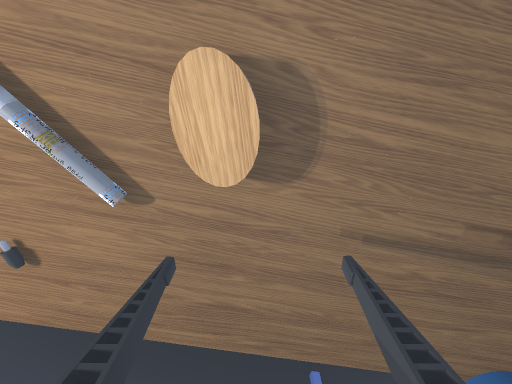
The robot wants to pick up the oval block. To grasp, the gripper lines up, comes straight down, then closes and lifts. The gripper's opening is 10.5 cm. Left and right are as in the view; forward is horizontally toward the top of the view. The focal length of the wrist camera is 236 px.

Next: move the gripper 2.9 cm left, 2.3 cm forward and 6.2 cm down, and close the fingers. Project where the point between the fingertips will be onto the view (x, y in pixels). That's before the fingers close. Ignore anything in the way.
[223, 189]

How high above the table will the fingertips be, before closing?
1.4 cm

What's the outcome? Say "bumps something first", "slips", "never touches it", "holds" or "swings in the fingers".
never touches it

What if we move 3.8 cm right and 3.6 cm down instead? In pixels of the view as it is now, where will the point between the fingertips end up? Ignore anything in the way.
[307, 230]

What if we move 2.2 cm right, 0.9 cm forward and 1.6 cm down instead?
[291, 235]
